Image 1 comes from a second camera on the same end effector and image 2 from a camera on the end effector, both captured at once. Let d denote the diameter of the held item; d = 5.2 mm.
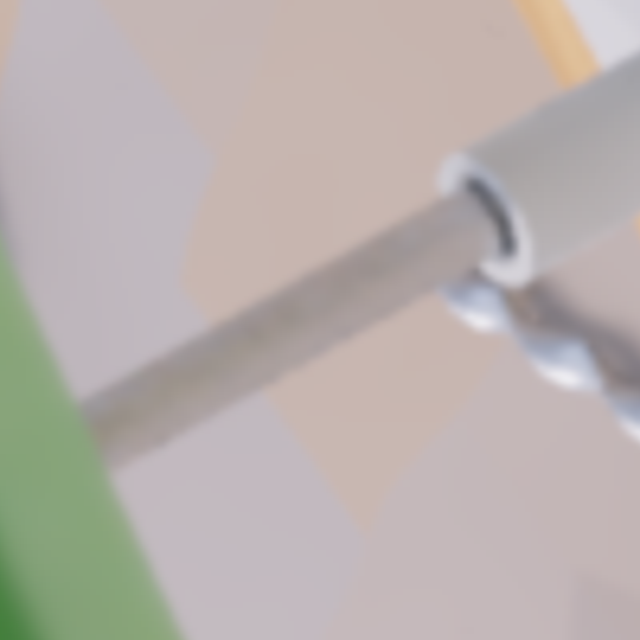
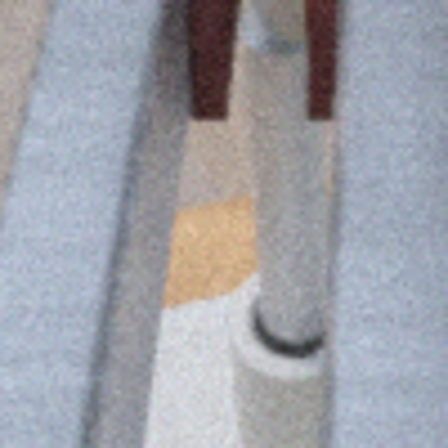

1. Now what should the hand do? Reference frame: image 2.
It's lined up and straight, so slide it straight in.
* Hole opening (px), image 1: [485, 220]
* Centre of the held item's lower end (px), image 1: [480, 219]
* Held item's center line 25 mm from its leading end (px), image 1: [160, 401]
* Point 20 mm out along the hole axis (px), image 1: [230, 365]
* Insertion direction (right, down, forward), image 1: [0.86, -0.49, 0.13]
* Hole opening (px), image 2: [295, 318]
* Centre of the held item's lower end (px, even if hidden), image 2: [297, 314]
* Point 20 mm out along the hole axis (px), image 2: [286, 155]
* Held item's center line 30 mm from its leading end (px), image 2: [282, 57]
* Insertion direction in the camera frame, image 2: [0.00, 0.69, 0.72]
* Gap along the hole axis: 0.2 mm
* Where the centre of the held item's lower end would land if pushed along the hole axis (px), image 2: [297, 315]
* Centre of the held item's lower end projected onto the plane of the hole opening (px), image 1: [482, 218]
